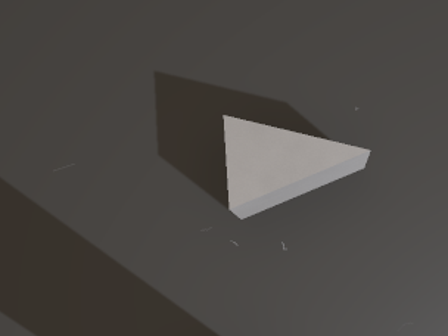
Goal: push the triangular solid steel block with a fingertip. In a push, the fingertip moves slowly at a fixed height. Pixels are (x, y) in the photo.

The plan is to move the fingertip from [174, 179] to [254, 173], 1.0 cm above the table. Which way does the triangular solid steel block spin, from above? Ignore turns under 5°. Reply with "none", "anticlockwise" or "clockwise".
none

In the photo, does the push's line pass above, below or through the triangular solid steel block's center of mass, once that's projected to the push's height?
Through it

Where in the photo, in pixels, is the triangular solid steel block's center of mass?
[277, 166]

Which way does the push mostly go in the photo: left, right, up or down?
right
